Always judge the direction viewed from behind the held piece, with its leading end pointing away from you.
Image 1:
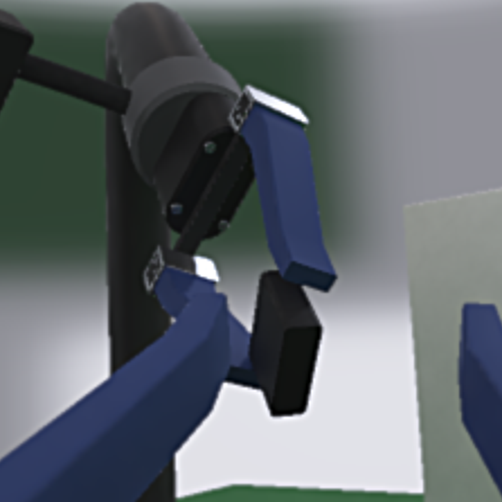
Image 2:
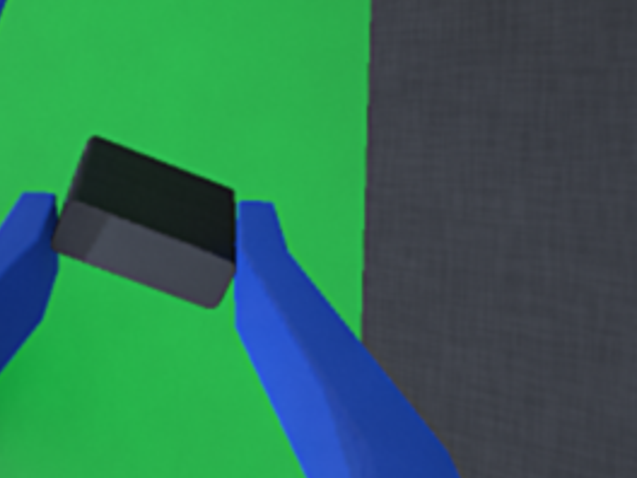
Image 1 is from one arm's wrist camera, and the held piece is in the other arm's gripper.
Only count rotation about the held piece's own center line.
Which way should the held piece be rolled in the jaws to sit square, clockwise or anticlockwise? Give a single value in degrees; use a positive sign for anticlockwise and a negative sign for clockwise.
21
